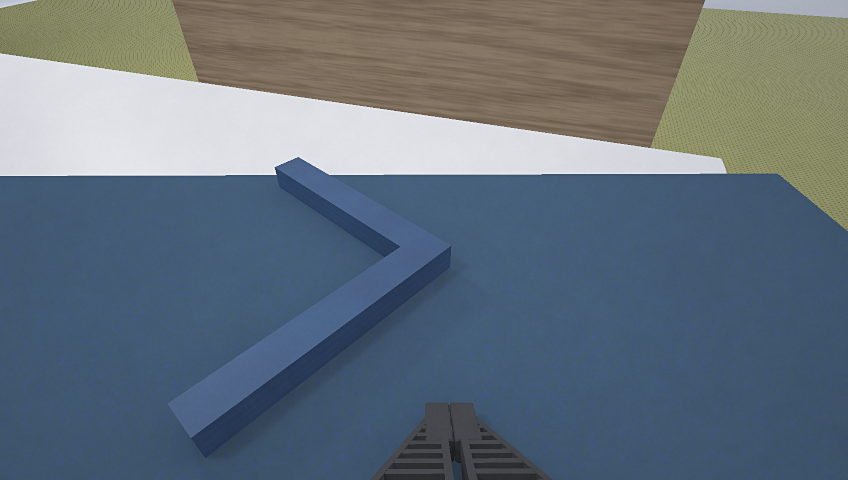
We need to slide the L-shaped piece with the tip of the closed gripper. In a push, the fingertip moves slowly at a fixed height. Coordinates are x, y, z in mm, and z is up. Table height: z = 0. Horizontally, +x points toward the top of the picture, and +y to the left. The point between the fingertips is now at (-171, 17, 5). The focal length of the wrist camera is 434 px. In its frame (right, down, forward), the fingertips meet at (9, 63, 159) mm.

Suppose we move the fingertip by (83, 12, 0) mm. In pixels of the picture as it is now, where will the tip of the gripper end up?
(418, 258)

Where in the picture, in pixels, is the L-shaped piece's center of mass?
(340, 259)

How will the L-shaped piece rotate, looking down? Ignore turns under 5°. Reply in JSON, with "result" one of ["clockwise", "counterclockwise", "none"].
{"result": "counterclockwise"}

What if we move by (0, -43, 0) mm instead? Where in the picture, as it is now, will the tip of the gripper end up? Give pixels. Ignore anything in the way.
(566, 412)

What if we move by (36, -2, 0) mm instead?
(449, 333)

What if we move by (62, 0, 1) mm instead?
(443, 287)
